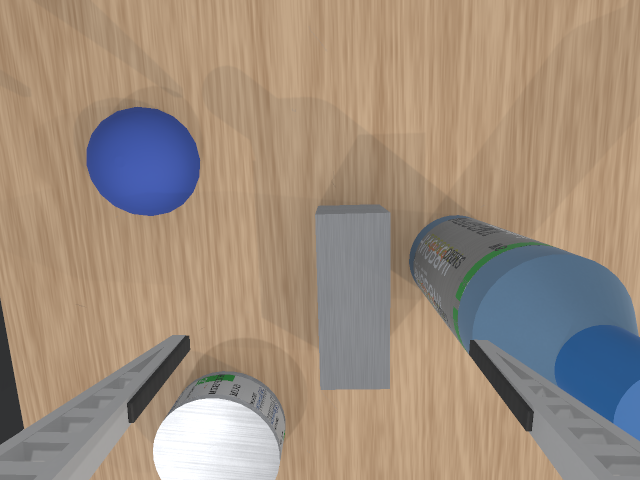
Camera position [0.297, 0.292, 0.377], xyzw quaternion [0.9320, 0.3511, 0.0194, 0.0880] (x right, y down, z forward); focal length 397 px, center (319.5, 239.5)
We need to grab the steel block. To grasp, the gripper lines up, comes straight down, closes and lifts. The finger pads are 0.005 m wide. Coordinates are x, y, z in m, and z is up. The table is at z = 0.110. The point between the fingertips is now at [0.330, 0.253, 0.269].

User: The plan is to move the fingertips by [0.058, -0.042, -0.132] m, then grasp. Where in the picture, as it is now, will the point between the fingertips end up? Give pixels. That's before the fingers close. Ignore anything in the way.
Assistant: [353, 356]

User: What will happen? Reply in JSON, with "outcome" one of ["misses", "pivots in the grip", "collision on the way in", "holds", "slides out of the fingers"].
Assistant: {"outcome": "pivots in the grip"}

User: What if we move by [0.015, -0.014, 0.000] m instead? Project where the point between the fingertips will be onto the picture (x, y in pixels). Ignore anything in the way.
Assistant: [335, 408]

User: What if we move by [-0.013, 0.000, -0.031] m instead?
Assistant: [301, 284]
